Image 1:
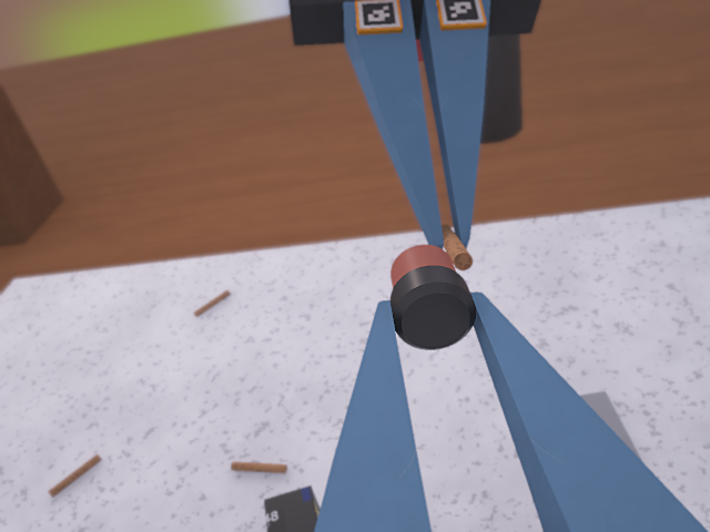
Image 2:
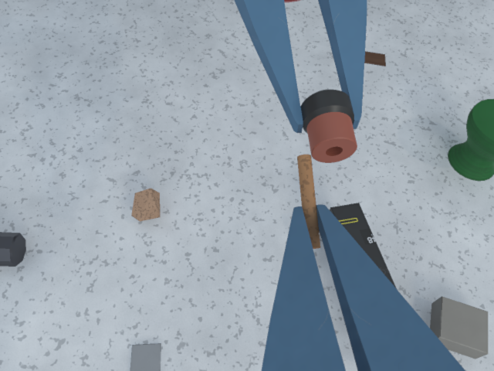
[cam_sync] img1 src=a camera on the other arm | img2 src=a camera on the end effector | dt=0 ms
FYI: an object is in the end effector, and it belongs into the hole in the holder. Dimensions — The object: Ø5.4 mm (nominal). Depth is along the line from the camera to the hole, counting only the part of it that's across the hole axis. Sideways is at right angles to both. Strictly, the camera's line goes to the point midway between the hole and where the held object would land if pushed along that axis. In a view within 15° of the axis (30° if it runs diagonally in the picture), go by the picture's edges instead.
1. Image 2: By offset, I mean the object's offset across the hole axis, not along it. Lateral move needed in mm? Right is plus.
11.6 mm

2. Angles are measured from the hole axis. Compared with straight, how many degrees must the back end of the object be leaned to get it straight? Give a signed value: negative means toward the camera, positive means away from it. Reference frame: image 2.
-13.4°

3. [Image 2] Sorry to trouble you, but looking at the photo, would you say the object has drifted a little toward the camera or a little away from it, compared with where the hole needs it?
toward

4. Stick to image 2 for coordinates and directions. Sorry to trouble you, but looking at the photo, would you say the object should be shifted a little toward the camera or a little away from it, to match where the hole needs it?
away

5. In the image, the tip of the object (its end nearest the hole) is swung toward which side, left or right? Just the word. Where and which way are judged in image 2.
right

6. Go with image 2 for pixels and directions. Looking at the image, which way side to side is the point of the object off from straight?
Right
